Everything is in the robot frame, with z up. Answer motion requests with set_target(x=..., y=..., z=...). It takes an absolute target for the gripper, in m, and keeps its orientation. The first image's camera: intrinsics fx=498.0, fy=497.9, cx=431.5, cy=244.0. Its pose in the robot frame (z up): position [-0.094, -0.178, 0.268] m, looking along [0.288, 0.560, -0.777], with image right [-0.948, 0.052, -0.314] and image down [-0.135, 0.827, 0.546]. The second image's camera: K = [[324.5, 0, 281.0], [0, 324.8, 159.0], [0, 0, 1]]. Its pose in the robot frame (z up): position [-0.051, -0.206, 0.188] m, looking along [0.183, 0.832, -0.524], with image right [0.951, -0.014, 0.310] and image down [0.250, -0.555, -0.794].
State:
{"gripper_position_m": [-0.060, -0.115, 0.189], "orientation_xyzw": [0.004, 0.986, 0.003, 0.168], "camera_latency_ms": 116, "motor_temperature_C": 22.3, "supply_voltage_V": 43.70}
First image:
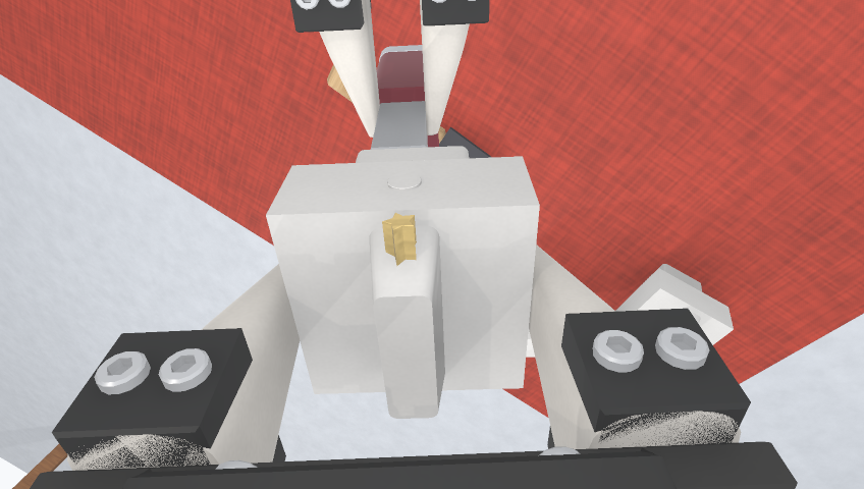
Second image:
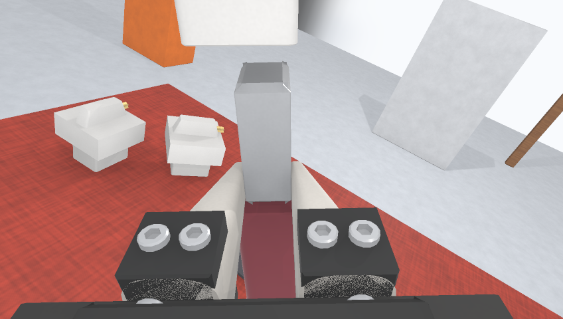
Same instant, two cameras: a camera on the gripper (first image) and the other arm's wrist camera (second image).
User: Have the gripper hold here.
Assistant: set_target(x=-0.060, y=-0.115, z=0.189)
